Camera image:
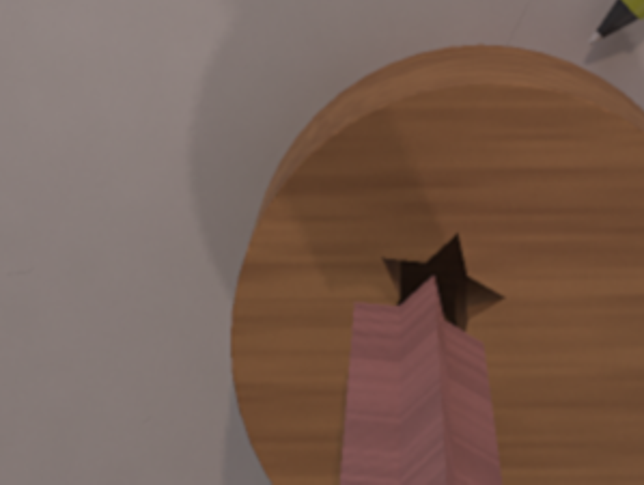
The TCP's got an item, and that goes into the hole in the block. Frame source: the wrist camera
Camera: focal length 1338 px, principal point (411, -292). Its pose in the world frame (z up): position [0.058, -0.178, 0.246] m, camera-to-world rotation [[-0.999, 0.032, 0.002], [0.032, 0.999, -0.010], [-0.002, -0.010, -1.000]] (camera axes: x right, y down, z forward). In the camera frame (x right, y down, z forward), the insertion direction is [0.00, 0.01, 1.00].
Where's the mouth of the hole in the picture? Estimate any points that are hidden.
(437, 298)

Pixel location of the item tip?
(412, 343)

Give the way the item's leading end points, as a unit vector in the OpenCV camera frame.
[-0.01, 0.01, 1.00]

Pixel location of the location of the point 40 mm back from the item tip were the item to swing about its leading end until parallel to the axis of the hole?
(411, 464)

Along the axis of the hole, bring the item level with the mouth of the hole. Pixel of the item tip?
(412, 311)

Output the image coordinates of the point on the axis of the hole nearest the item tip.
(438, 330)

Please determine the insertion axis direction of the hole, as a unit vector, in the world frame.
[0.00, 0.00, -1.00]

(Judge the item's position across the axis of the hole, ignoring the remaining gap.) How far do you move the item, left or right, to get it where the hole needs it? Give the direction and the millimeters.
4.9 mm right

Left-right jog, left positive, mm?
-4.9 mm

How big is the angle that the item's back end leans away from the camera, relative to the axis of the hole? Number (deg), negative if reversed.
0

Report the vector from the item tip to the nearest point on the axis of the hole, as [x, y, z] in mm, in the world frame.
[-4.9, -2.4, 0.0]

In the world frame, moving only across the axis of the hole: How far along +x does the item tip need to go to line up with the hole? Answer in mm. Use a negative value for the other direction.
-4.9

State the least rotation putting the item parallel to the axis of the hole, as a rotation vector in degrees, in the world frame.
[0, 1, 0]

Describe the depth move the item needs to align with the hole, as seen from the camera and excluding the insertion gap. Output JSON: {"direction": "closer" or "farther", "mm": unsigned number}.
{"direction": "closer", "mm": 2.4}

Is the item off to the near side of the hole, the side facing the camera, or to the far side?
far
